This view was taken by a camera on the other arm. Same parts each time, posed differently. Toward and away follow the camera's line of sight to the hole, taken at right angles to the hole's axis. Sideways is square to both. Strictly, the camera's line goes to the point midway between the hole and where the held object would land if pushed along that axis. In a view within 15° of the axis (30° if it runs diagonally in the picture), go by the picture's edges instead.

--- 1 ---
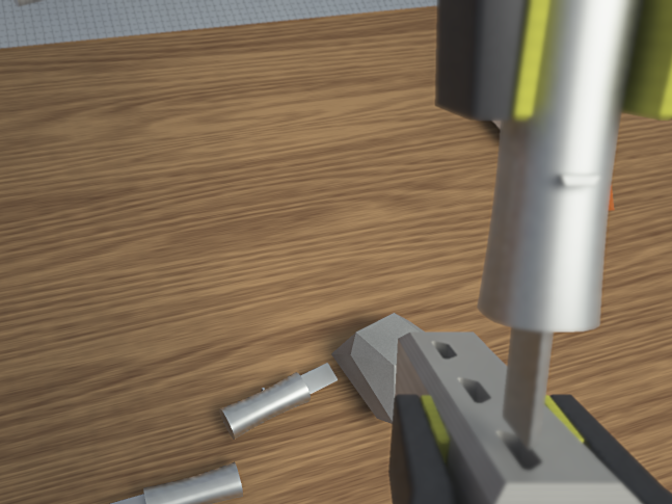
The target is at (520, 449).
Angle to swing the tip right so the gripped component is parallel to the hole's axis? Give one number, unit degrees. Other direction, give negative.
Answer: 0
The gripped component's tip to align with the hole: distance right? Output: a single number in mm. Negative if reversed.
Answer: 0.0
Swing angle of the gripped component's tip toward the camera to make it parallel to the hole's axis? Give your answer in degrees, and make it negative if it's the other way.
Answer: 0
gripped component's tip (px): (522, 432)
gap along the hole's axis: 2.5 mm

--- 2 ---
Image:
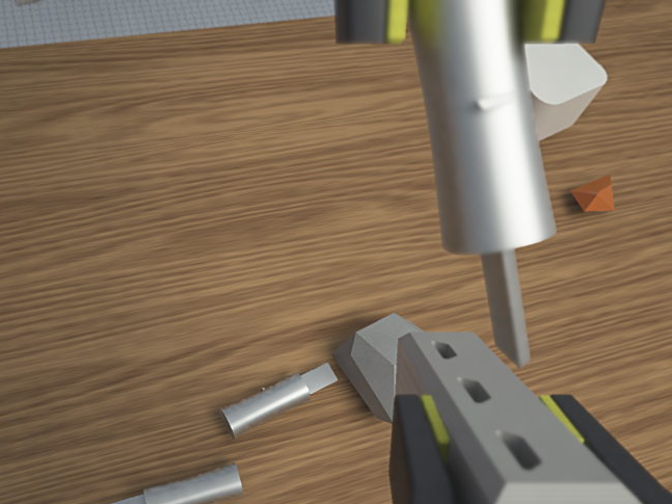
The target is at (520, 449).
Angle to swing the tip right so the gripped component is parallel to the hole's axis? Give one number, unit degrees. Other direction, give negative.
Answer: -13
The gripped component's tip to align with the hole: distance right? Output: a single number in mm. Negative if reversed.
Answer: 2.1
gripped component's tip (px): (514, 354)
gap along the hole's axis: 12.0 mm

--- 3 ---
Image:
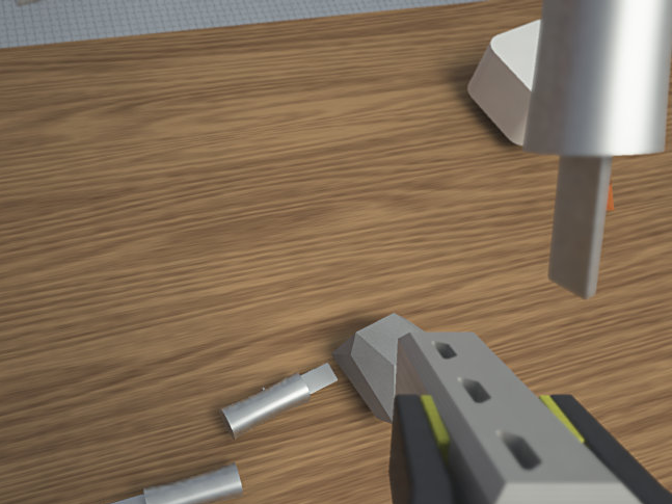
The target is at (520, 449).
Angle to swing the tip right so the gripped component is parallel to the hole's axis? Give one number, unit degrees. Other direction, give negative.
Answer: -1
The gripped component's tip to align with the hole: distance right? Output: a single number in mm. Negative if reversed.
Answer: -4.0
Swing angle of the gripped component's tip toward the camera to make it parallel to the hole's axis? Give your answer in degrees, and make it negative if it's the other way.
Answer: 3
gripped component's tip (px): (573, 288)
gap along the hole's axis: 23.1 mm

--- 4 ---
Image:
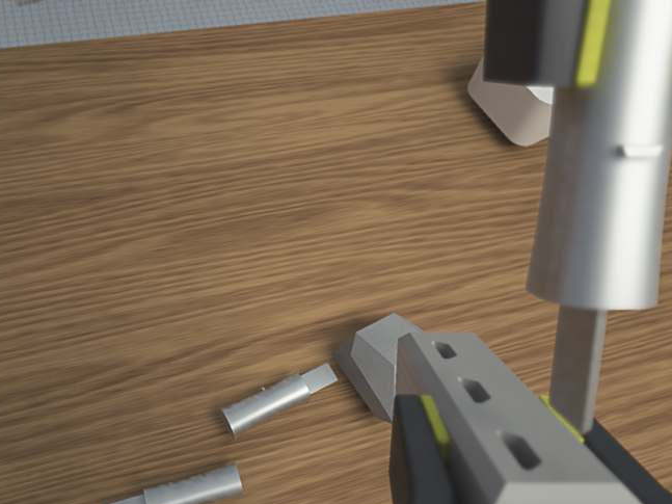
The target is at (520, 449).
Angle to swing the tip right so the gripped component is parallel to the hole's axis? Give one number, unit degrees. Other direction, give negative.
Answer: 0
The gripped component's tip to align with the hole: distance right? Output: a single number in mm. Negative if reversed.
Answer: -5.8
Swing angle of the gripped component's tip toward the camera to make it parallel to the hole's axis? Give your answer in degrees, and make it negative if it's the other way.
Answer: -1
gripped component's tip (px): (571, 418)
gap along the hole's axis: 5.5 mm

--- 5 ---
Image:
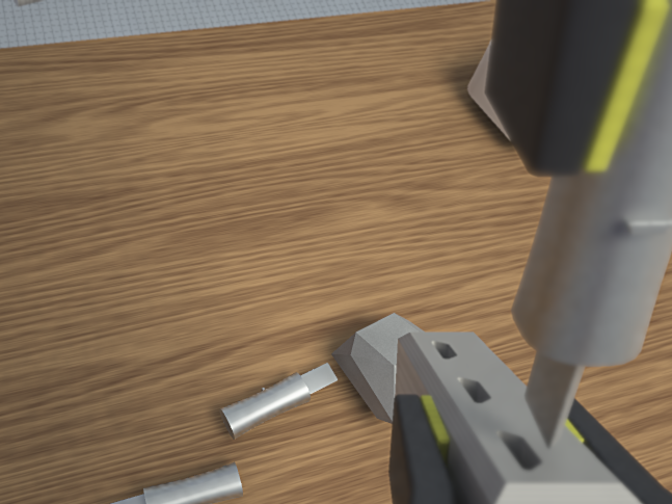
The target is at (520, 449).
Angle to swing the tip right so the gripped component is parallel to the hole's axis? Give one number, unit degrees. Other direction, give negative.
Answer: 7
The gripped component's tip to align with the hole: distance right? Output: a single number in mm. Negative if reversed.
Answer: -2.5
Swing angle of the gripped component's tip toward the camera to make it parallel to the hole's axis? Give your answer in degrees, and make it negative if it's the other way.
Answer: 20
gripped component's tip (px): (543, 422)
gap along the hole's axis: 3.5 mm

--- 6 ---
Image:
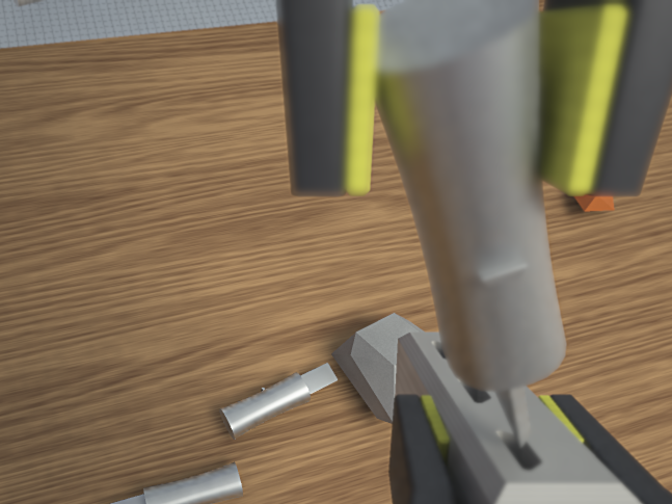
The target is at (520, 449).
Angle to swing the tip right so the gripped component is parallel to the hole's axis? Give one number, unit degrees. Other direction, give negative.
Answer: -9
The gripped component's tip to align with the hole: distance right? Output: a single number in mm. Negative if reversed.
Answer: 1.2
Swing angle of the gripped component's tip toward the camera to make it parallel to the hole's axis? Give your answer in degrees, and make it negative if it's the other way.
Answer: 33
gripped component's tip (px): (514, 417)
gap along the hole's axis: 3.4 mm

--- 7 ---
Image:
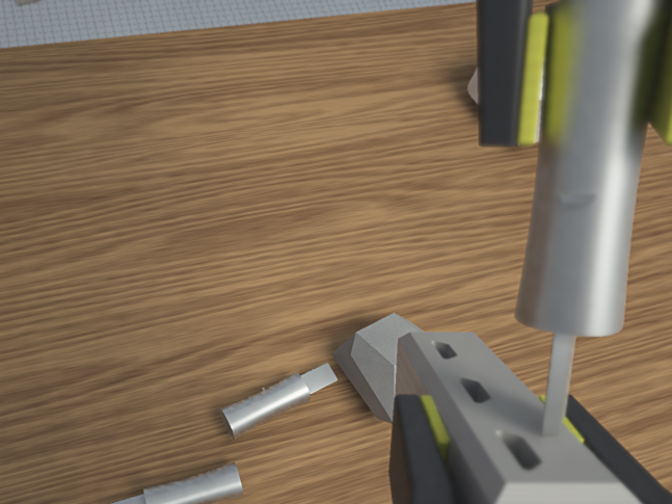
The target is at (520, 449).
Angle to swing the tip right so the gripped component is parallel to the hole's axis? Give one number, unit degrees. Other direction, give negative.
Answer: 0
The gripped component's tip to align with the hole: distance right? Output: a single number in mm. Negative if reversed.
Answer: -4.0
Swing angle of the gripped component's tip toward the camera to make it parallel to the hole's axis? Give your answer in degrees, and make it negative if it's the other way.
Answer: 3
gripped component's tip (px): (554, 423)
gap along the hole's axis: 0.4 mm
